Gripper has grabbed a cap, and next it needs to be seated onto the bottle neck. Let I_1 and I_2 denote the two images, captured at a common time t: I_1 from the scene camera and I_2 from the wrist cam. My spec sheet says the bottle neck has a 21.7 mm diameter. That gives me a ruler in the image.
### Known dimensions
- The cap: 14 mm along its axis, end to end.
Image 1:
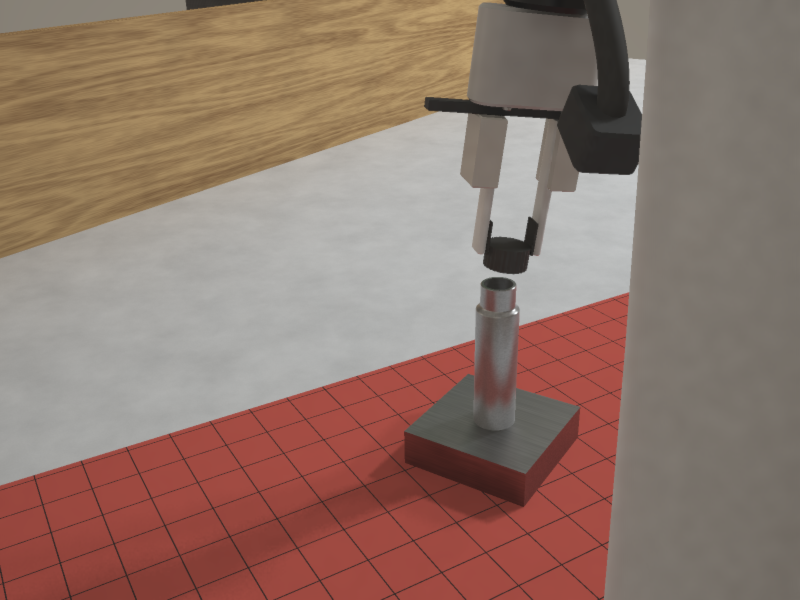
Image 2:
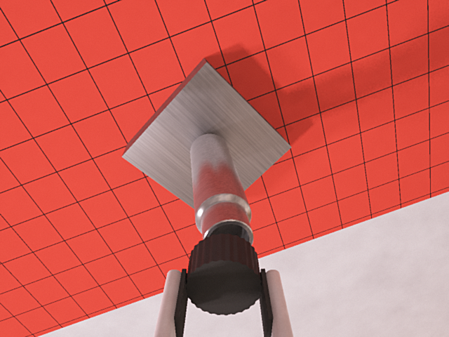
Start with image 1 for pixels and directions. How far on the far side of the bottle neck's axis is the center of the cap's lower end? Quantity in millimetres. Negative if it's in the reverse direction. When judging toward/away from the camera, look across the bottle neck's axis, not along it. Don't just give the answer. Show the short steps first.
Image 1: leading end at x=504, y=265, bottle neck at x=498, y=283
Image 2: leading end at x=223, y=260, bottle neck at x=228, y=241
Let g be the gap along the axis, d the offset away from image 1's camera, and s the offset to the right in image 1
s ≈ 3.4 mm
In image 1 it looks 10.8 mm out along the axis: 0.91 g + 0.4 d = 10.8
In image 2 it looks -3.5 mm across the axis (right is positive): -0.48 d - 0.88 s = -3.5
Solving: g = 11.4 mm, d = 1.1 mm
So: +1.1

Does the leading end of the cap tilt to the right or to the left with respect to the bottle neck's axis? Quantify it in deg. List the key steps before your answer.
Leading end at x=504, y=265
10 mm back along its center line: x=507, y=250
If it were straight, that would be at x=505, y=250
The difference has a component of 2.0 px to the right
At about 1.7 px/mm, that's 2.0 / 1.7 = 1.2 mm
Its tail end leans asin(1.2 / 10) = 7° that way, so its leading end points to the left
So: 7° left

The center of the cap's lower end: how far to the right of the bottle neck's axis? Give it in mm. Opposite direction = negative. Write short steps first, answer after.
Leading end at x=504, y=265, bottle neck at x=498, y=283
Gap along the axis ≈ 11.3 mm
Pushed straight on, it lands at x=504, y=283
Its miss has a component of 5.7 px to the right
Scale that way ≈ 1.66 px/mm
Offset = 5.7 / 1.66 = 3.4 mm
So: +3.4
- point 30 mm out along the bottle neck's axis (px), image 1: x=500, y=237
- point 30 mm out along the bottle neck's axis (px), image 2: x=241, y=299
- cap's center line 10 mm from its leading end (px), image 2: x=223, y=280
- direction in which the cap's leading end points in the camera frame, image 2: [0.00, -0.44, 0.90]
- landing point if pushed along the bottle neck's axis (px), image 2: x=220, y=241
